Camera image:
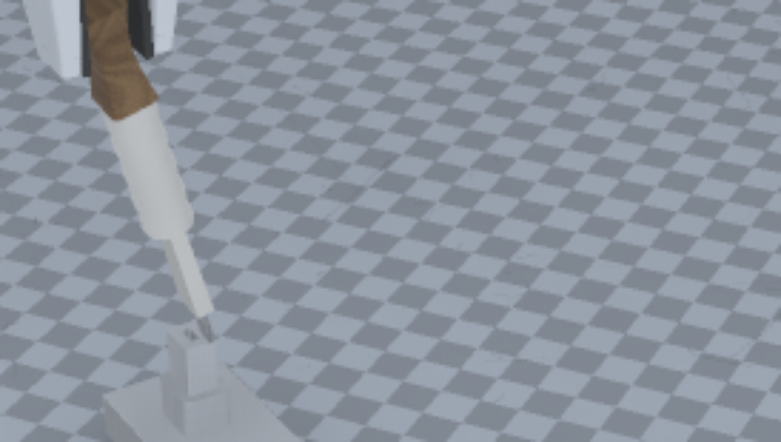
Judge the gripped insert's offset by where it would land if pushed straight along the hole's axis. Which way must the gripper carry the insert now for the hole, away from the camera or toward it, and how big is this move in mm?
Away from the camera, 4.5 mm.
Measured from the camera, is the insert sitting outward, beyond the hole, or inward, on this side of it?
Inward
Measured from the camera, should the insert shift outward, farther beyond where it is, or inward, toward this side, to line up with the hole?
Outward
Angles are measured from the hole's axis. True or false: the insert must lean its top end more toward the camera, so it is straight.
False
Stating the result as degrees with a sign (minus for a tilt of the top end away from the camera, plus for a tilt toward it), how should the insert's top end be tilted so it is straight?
-12°
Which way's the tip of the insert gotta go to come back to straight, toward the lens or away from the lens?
Toward
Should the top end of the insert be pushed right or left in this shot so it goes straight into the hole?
Right.
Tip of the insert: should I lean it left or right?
Left.
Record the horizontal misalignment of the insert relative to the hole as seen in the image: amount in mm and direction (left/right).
3.5 mm right
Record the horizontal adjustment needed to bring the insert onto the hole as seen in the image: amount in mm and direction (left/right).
3.5 mm left
